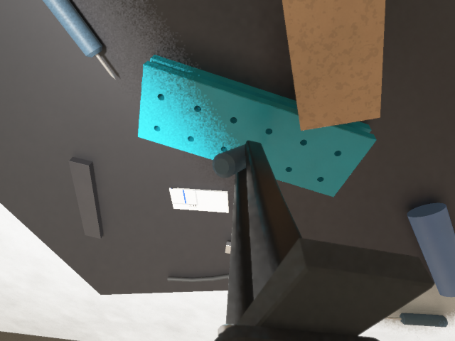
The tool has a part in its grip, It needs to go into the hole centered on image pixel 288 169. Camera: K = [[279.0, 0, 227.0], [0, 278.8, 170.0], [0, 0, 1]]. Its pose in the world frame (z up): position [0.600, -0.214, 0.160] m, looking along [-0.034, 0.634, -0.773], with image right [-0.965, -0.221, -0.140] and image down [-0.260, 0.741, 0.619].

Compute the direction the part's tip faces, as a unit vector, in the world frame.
[-0.38, 0.31, -0.87]

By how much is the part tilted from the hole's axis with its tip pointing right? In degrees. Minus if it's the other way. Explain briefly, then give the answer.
Tip at [263, 147]
50 mm back along its center line: [228, 163]
If it were straight, that would be at [259, 207]
The difference has a component of 28.7 px left
At about 2.21 px/mm, that's 28.7 / 2.21 = 13.0 mm
Its rear end leans asin(13.0 / 50) = 15° that way, so its tip points right
So: 15

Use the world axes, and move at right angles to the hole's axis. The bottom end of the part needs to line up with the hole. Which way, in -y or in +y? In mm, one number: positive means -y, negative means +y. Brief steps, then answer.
Move right ≈ 15.4 mm, along [-0.95, -0.32, 0.00]
Move away from the camera ≈ 17.8 mm, along [-0.32, 0.95, 0.00]
y: 15.4 × -0.32 + 17.8 × 0.95 = 12.0 mm
So: -12.0

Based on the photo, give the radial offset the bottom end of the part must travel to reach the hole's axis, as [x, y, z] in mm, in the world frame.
[-20.3, 11.9, 0.0]

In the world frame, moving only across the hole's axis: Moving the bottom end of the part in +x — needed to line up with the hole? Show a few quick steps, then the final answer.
Move right ≈ 15.4 mm, along [-0.95, -0.32, 0.00]
Move away from the camera ≈ 17.8 mm, along [-0.32, 0.95, 0.00]
x: 15.4 × -0.95 + 17.8 × -0.32 = -20.3 mm
So: No

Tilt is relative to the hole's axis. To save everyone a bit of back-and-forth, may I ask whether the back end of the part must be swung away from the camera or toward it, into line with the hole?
Away

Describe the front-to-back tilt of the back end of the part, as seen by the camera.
Leaning toward the camera

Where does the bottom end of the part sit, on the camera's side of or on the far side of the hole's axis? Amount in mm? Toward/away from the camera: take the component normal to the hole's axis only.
Camera's side, 17.8 mm

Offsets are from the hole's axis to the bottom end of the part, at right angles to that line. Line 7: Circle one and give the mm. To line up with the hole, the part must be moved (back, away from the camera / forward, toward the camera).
Back, away from the camera, 17.8 mm

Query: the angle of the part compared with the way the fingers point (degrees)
37°

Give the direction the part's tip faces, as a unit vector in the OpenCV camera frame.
[0.42, -0.22, 0.88]

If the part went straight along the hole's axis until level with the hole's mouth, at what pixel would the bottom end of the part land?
[263, 146]

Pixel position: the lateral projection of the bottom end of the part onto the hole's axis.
[288, 170]
